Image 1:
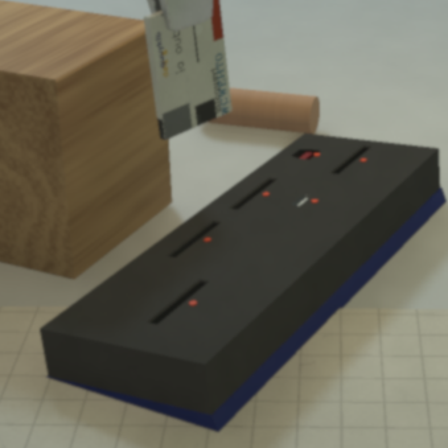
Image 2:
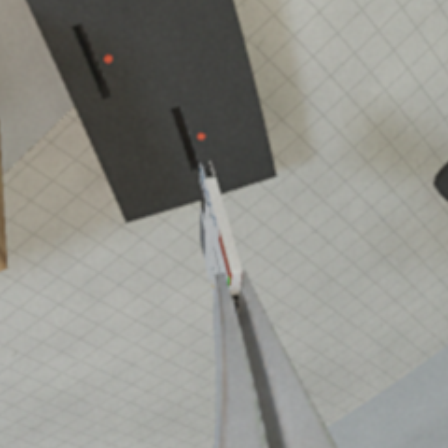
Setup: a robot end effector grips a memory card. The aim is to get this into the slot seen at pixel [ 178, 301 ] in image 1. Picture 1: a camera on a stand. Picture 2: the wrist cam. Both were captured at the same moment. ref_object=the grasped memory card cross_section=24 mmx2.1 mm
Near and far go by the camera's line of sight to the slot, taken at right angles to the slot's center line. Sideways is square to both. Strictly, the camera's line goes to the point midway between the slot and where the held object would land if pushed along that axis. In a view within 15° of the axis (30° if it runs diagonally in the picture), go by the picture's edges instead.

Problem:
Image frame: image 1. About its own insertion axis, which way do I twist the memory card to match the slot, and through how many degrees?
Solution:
Counterclockwise, through 14 degrees.

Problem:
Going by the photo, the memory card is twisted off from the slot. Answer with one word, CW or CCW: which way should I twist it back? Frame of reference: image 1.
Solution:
CCW

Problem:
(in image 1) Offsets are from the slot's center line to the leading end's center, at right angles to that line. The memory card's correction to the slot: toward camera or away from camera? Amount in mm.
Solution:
Toward camera, 12.9 mm.

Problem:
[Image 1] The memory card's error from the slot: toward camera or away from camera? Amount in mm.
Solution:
Away from camera, 12.9 mm.

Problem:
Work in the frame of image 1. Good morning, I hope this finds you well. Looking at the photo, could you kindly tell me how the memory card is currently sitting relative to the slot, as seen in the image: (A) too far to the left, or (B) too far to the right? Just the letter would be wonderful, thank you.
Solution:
B

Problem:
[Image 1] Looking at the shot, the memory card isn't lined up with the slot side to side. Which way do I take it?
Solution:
Left
